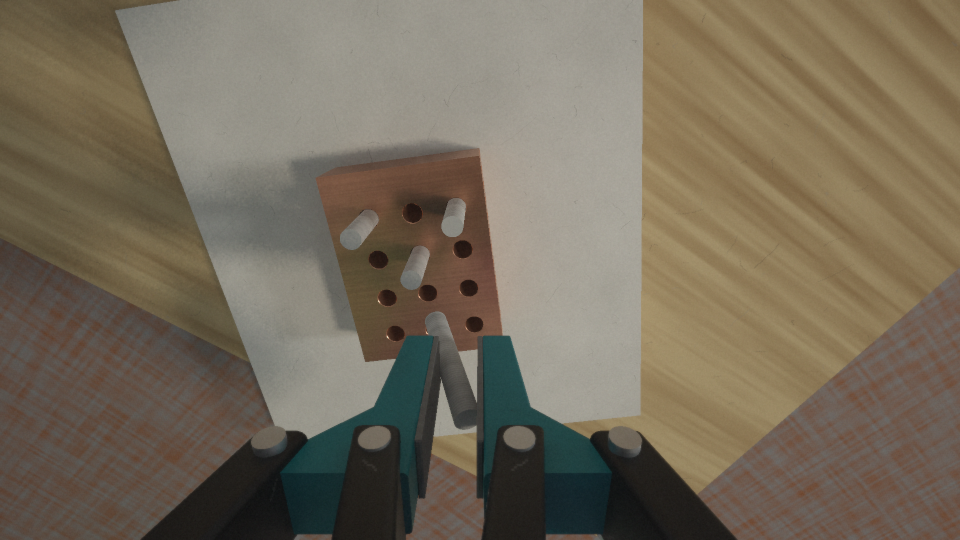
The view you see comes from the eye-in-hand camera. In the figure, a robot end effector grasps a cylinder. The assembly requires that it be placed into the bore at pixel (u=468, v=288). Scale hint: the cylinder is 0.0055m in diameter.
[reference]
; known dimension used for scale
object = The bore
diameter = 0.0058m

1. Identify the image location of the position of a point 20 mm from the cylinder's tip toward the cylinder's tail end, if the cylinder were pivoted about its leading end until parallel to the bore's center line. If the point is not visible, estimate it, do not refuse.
(426, 365)

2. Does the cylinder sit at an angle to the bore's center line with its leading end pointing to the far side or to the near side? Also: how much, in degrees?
6° to the near side

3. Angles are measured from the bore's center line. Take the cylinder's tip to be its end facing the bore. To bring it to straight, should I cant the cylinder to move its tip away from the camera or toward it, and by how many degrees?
Tip away from the camera, 6°

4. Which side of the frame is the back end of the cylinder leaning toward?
Right

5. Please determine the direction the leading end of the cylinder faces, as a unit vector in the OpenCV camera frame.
[-0.27, -0.49, 0.83]

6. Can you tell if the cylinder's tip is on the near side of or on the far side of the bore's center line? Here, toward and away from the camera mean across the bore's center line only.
Near side

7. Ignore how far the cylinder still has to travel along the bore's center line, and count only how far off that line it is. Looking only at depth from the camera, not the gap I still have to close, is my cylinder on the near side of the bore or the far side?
It's on the near side.

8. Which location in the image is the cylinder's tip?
(435, 320)

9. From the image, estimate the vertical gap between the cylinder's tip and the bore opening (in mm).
25.5
